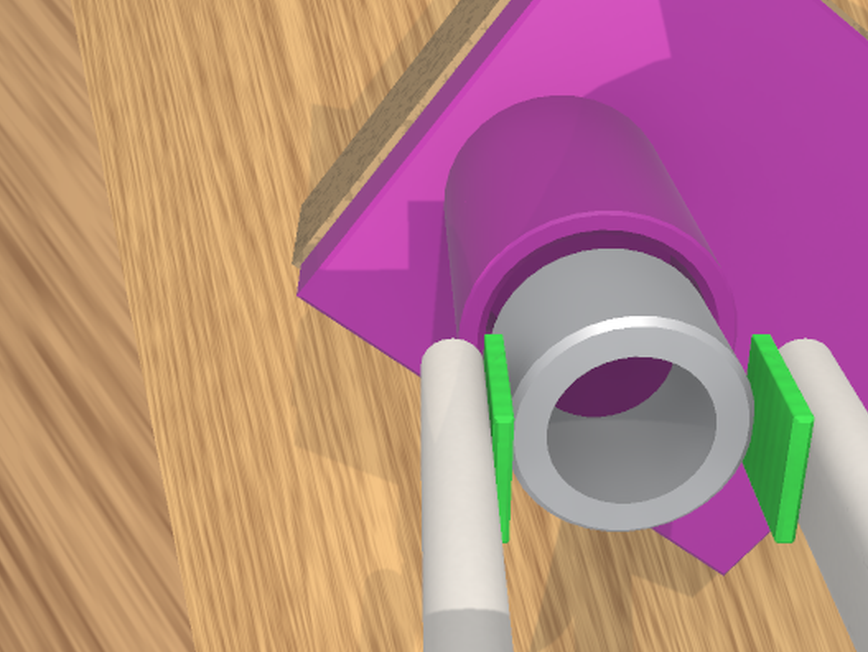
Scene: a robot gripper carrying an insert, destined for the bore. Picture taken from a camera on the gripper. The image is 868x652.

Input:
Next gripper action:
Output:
It's lined up and straight, so push it straight in.

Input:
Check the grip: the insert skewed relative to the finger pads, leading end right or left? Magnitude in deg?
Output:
3 deg left

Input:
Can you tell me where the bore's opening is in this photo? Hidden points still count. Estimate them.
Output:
[598, 341]

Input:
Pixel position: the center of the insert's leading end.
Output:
[600, 351]

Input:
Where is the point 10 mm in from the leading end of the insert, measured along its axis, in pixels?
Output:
[616, 392]

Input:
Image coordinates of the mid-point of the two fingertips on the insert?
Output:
[621, 392]

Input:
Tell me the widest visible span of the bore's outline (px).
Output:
226

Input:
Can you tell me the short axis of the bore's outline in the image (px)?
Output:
195

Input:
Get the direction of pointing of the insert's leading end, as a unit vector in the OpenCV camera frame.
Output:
[-0.04, -0.42, 0.91]

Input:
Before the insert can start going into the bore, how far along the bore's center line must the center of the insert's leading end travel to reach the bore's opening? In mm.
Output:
2.8 mm

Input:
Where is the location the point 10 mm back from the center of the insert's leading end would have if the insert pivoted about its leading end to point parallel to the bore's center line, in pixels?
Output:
[613, 393]

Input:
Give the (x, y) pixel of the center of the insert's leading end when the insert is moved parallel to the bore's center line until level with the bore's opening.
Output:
[597, 340]
